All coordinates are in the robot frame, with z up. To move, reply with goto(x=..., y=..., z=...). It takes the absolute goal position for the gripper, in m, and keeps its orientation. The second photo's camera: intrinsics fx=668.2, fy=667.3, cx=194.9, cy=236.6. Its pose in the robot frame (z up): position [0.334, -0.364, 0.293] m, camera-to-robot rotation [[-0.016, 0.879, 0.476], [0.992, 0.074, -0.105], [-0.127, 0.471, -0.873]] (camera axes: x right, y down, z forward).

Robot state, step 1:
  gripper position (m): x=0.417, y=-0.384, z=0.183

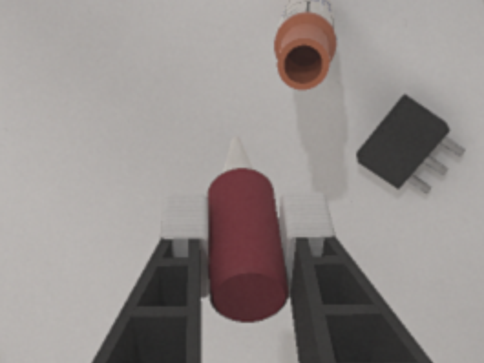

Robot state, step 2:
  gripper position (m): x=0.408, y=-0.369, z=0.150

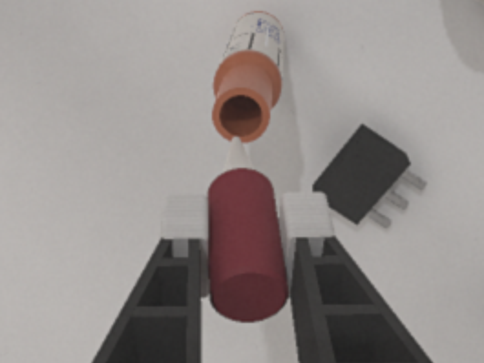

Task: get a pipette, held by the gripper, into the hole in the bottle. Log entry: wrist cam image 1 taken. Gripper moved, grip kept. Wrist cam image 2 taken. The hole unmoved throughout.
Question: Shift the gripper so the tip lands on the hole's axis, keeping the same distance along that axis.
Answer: goto(x=0.403, y=-0.368, z=0.150)
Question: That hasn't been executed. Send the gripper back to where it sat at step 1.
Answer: goto(x=0.417, y=-0.384, z=0.183)
